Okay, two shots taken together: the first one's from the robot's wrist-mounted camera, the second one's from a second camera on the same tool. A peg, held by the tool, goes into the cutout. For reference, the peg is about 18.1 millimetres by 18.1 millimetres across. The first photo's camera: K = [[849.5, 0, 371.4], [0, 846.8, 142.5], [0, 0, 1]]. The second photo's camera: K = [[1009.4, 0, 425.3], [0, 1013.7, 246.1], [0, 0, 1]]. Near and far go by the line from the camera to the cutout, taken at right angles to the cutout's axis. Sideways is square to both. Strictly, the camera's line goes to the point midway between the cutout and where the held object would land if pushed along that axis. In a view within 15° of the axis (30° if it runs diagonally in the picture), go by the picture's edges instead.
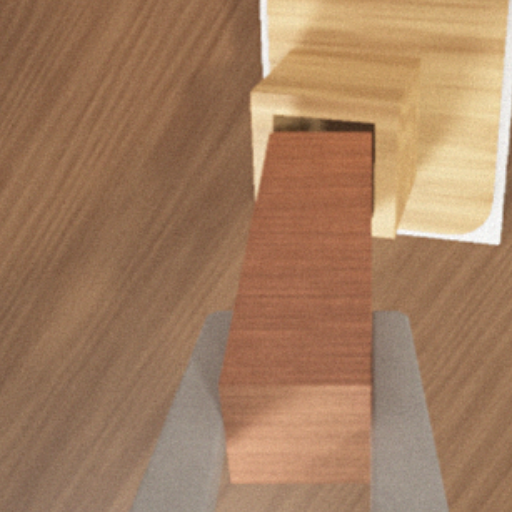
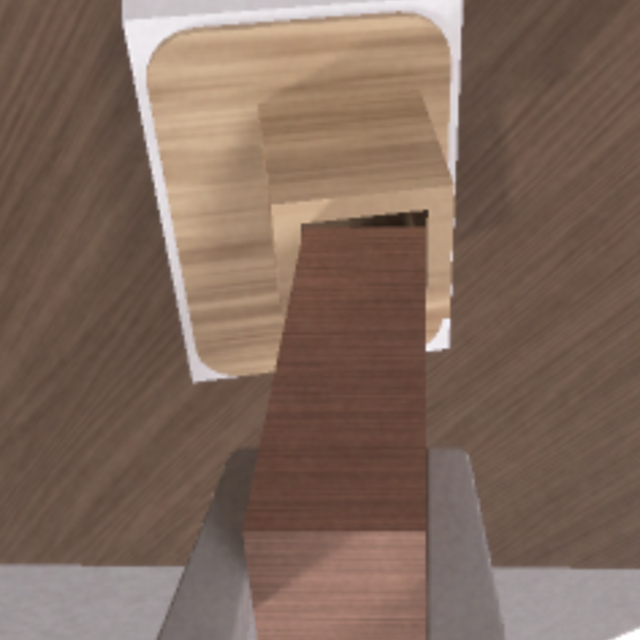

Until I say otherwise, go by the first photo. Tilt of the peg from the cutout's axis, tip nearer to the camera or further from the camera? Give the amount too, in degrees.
2 degrees nearer

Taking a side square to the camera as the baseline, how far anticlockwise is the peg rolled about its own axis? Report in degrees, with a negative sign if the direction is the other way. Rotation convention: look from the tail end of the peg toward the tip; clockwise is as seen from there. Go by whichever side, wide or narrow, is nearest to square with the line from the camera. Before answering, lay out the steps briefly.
Across its tip, its midline runs from (272, 174) to (371, 174)
Square to the camera, that would run from (272, 169) to (371, 178)
So it's rolled about 6° anticlockwise
Answer: 6

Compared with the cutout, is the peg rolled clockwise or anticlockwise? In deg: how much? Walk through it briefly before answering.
Across its tip, its midline runs from (272, 174) to (371, 174)
Matched to the cutout, that would run from (272, 174) to (371, 174)
So it's rolled about 0°
Answer: 0 degrees

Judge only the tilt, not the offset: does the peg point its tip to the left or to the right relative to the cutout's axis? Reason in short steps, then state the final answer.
Tip at (322, 174)
50 mm back along its center line: (303, 382)
If it were straight, that would be at (227, 334)
The difference has a component of 90.5 px to the right
At about 7.6 px/mm, that's 90.5 / 7.6 = 11.9 mm
Its tail end leans asin(11.9 / 50) = 14° that way, so its tip points to the left
Answer: left

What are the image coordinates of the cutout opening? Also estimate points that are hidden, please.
(323, 166)

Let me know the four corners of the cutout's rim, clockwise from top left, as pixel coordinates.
(272, 114), (375, 123), (373, 217), (275, 207)

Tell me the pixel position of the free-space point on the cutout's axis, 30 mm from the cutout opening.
(276, 245)

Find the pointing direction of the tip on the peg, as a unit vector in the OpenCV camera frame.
[0.00, -0.52, 0.85]

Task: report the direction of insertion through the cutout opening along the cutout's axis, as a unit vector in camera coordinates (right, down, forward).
[0.19, -0.39, 0.90]

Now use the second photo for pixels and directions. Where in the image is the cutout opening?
(366, 265)

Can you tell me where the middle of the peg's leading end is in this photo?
(366, 279)

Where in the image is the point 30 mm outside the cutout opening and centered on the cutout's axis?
(399, 410)

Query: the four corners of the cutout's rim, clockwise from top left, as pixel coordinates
(300, 223), (427, 209), (426, 303), (308, 318)

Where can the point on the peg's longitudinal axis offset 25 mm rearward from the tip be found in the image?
(356, 383)

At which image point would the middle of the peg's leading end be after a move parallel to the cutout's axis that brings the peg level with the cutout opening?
(363, 265)

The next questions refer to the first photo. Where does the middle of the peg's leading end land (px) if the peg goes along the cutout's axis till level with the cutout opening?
(326, 167)

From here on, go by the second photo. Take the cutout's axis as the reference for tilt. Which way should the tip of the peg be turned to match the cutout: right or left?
Left
